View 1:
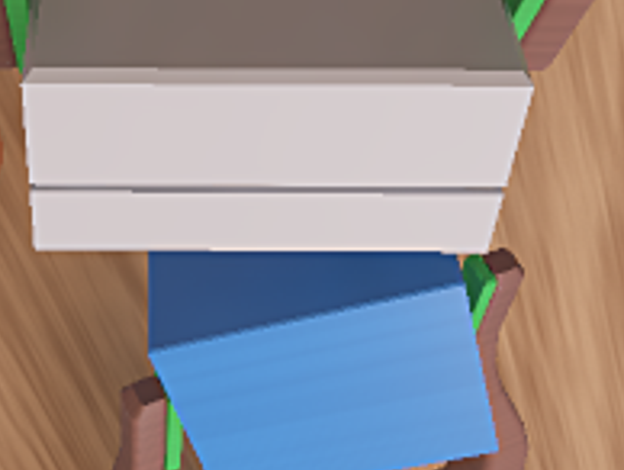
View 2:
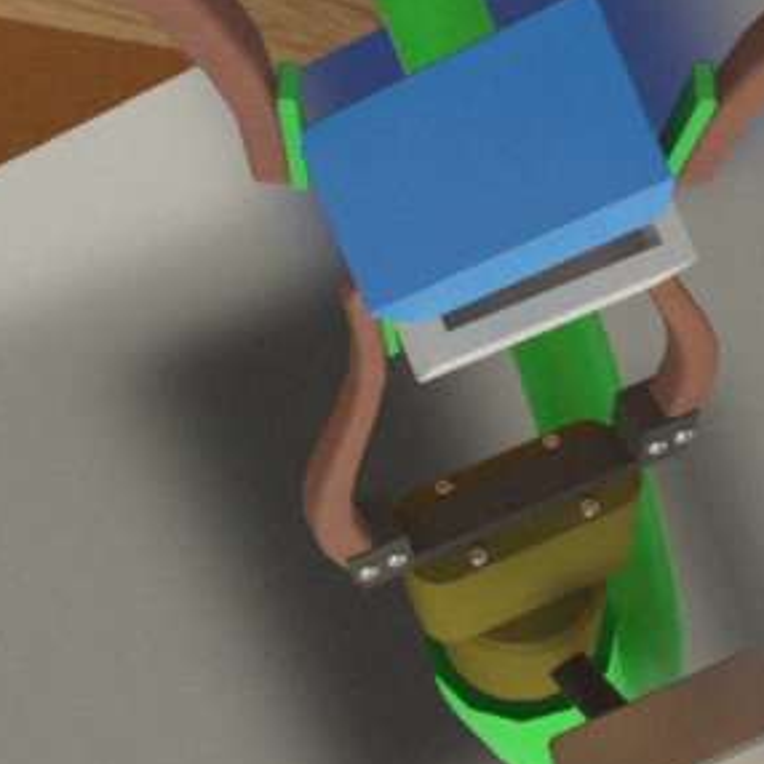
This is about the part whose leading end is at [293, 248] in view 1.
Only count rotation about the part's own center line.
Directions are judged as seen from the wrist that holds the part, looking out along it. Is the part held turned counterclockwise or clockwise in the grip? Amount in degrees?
23 degrees counterclockwise
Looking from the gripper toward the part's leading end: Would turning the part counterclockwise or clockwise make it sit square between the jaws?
Clockwise
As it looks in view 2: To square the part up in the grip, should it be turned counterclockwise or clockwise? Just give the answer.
Clockwise
